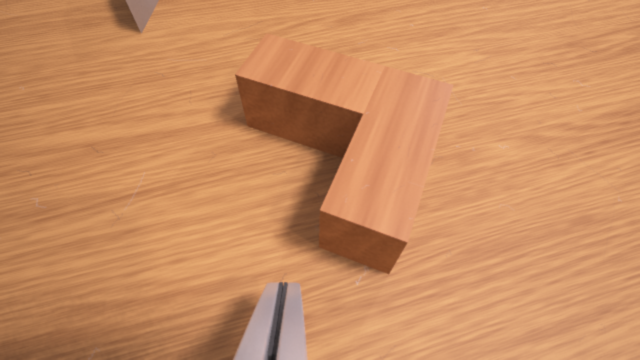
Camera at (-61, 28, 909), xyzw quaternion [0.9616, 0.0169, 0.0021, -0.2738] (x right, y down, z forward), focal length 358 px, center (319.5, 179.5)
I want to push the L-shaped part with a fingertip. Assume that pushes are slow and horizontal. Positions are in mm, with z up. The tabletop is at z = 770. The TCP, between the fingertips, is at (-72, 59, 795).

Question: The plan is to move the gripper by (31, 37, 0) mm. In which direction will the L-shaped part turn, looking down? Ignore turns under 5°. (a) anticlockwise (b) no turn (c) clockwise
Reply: a
